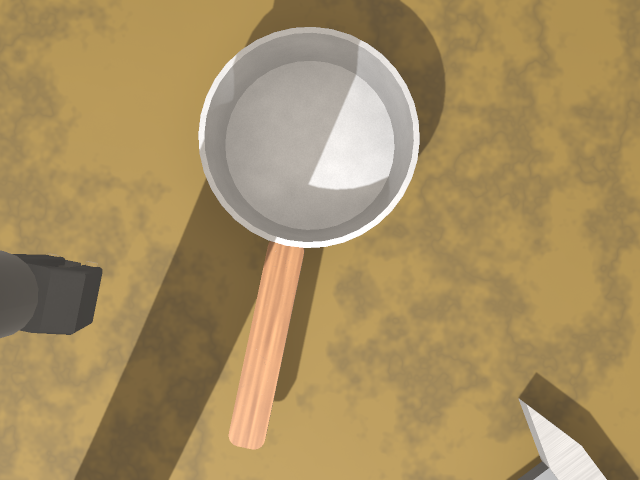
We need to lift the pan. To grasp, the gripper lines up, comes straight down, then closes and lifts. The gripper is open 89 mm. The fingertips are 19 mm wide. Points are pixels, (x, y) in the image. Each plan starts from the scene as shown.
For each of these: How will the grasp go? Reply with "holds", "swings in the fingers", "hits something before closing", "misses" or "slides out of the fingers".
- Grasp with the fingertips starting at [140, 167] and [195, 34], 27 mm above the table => misses
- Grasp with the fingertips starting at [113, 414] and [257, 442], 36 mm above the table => hits something before closing
